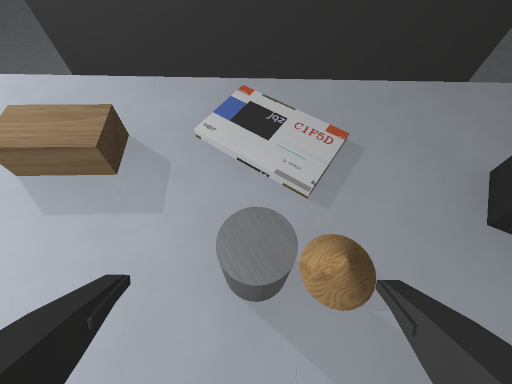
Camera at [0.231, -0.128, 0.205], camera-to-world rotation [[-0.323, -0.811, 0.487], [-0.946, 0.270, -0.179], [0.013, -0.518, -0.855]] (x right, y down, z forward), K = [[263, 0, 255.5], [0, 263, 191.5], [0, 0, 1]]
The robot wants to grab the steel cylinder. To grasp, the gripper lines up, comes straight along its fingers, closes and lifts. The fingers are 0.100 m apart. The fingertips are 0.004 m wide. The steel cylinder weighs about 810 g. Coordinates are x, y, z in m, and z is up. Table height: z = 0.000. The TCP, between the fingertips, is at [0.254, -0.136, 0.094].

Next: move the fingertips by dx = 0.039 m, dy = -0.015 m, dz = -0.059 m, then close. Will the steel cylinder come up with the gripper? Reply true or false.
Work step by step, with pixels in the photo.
Open fingertips: [181, 236] and [327, 239]
Their height above the table: 0.035 m
Way in: clear.
The fingers overlap it by 0.031 m from their tips.
Width at the pads: 0.048 m
Once gripped, the pads press on it head-on.
Weight: about 810 g
Center of mass: [256, 257]
The pads can hold that.
Answer: true

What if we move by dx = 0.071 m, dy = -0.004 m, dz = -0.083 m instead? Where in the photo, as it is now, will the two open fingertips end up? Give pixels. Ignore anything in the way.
[168, 216] and [290, 219]

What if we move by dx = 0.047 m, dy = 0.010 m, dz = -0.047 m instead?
[136, 230] and [293, 233]

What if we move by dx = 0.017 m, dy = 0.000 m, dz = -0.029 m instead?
[149, 261] and [336, 265]

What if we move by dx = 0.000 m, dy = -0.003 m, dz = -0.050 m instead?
[171, 297] and [345, 301]

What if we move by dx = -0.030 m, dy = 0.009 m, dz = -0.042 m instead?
[151, 366] and [357, 370]

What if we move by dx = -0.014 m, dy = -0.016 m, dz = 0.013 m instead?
[166, 294] and [451, 300]

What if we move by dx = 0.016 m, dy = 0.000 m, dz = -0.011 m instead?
[136, 252] and [348, 257]

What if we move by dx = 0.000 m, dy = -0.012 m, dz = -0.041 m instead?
[182, 289] and [363, 293]
